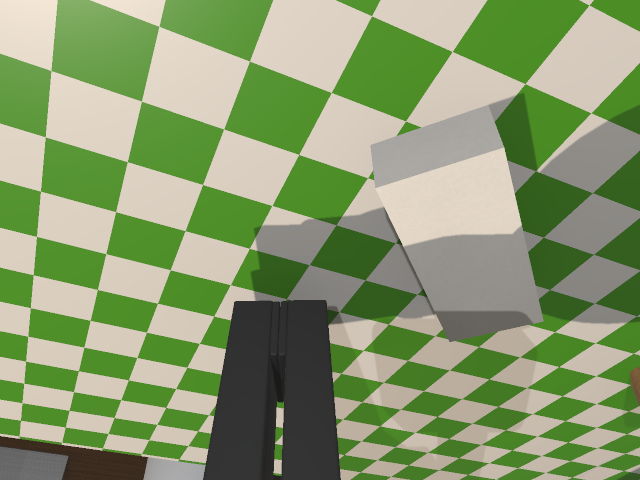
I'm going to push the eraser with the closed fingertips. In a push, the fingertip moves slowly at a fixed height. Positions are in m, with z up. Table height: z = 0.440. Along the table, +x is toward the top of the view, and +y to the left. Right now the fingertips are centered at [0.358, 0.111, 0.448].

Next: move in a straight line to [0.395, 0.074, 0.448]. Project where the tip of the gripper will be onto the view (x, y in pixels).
[454, 226]

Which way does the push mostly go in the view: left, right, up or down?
right

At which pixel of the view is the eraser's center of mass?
[465, 242]

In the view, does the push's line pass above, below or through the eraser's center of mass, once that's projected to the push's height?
Above it

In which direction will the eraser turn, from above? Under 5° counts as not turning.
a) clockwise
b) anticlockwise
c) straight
a

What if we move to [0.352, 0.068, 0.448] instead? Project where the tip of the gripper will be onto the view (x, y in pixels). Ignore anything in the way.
[448, 339]
